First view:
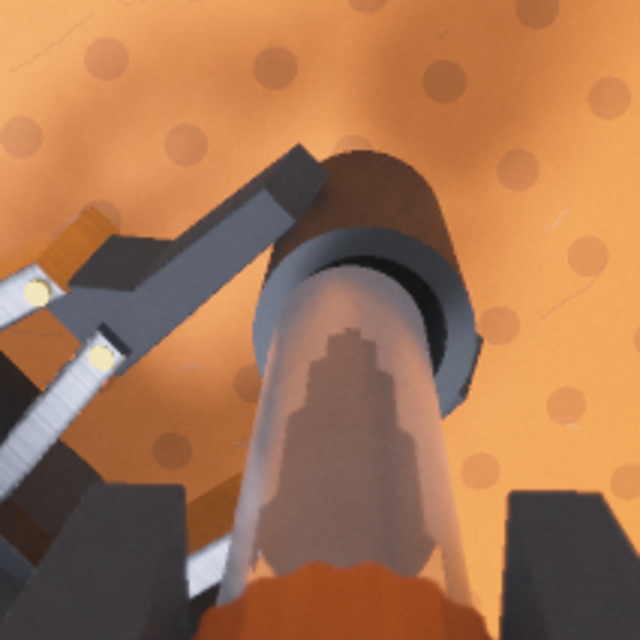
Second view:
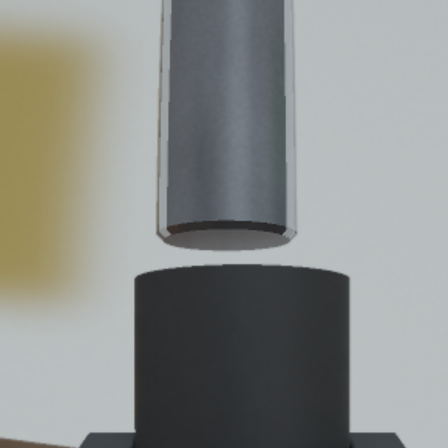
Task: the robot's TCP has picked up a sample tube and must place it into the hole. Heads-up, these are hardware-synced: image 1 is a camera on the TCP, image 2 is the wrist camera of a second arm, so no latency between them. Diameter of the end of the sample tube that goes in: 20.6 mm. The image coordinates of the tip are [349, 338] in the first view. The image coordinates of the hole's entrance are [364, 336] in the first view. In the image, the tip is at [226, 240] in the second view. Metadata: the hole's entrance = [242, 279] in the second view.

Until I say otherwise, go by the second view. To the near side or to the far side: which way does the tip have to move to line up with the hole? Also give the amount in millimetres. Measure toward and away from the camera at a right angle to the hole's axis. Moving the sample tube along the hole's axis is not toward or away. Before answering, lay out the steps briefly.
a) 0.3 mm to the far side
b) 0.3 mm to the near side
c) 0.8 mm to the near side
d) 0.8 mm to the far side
The second view: tip at [226, 240], hole at [242, 279]
The first view: tip at [349, 338], hole at [364, 336]
Let g be the gap along the axis, d the offset away from the second view's camera, and s the offset to the right in the second view
s ≈ -2.3 mm
In the second view it looks 5.7 mm out along the axis: 0.99 g - 0.12 d = 5.7
In the first view it looks -2.1 mm across the axis (right is positive): 0.74 d + 0.67 s = -2.1
Solving: g = 5.7 mm, d = -0.8 mm
So: d
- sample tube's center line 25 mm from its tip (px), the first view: [348, 392]
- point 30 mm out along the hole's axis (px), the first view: [365, 400]
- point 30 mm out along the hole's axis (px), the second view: [242, 87]
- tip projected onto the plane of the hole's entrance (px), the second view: [226, 278]
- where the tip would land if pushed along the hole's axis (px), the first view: [349, 328]
